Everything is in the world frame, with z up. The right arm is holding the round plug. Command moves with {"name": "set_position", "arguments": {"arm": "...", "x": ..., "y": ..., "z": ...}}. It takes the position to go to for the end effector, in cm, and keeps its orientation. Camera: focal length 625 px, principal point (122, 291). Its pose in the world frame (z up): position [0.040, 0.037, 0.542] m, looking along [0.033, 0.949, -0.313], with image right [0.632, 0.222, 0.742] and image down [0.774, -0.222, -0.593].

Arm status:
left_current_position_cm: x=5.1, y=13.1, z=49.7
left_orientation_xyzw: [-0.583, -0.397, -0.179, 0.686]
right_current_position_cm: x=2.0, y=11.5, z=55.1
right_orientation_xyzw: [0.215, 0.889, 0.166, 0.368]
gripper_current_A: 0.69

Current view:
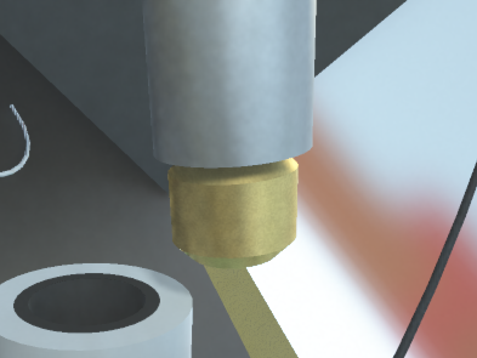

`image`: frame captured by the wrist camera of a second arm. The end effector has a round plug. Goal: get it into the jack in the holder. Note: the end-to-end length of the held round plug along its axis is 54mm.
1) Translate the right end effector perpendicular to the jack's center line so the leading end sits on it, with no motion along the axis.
{"name": "set_position", "arguments": {"arm": "right", "x": 0.7, "y": 11.2, "z": 53.6}}
